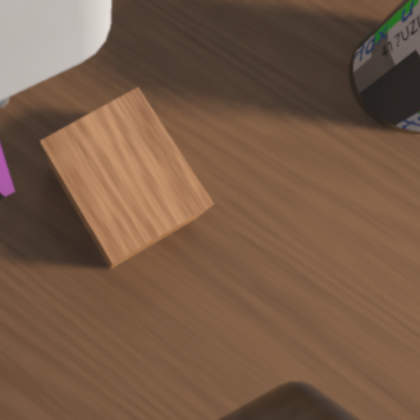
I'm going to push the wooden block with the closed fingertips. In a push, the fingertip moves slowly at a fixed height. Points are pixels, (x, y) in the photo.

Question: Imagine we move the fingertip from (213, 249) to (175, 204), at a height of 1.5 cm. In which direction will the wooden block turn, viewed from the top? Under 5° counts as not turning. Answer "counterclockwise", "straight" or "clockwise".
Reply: counterclockwise
